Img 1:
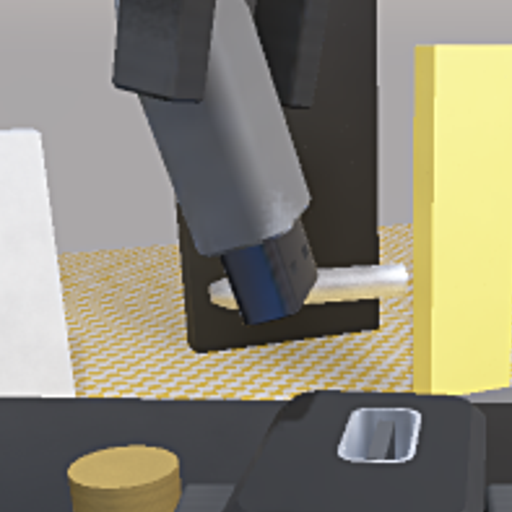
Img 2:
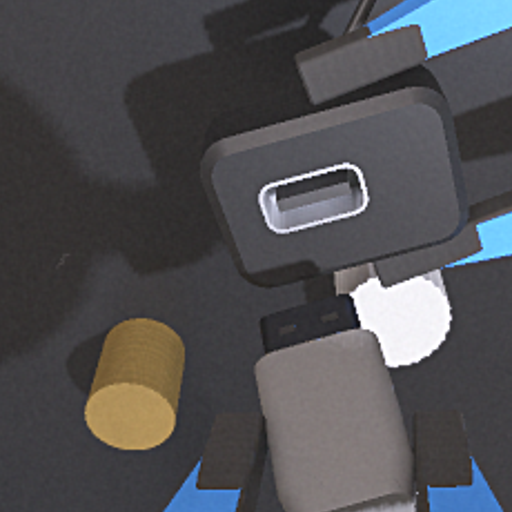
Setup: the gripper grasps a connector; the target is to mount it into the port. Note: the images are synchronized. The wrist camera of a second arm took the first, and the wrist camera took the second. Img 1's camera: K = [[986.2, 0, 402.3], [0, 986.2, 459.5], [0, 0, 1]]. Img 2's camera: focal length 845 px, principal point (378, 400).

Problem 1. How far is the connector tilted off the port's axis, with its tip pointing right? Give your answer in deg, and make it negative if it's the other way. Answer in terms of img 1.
16

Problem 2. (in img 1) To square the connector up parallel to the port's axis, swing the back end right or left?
right

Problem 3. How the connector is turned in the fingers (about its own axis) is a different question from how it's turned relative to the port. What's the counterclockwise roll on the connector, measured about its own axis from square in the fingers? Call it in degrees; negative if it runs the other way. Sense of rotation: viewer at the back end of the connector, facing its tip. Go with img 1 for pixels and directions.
9

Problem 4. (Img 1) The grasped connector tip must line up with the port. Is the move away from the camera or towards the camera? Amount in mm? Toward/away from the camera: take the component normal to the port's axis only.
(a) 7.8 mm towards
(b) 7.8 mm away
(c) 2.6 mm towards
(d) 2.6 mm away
a

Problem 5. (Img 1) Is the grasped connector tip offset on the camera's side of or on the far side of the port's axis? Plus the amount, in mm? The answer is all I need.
7.8 mm to the far side

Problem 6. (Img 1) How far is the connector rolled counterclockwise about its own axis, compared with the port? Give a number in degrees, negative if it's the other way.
-1

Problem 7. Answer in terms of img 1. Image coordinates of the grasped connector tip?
(283, 300)

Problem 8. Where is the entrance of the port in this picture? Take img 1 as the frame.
(381, 433)

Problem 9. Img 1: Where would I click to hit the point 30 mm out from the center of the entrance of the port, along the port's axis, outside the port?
(380, 207)

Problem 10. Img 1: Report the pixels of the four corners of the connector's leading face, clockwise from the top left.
(270, 287), (322, 274), (298, 315), (241, 329)

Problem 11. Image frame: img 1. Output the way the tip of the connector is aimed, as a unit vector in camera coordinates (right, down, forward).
[0.28, 0.86, 0.43]

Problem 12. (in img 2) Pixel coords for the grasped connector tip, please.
(308, 318)

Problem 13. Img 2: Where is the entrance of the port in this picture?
(313, 199)

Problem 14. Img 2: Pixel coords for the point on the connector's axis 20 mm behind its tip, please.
(330, 407)

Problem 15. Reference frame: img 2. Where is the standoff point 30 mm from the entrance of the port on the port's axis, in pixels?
(322, 283)

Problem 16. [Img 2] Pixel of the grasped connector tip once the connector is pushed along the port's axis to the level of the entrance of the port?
(305, 271)

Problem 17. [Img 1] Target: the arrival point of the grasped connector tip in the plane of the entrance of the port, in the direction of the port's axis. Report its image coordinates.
(288, 414)

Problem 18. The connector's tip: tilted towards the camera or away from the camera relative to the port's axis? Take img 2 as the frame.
towards

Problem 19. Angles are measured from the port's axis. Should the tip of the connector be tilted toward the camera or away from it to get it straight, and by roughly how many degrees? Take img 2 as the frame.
Away from the camera, 15°
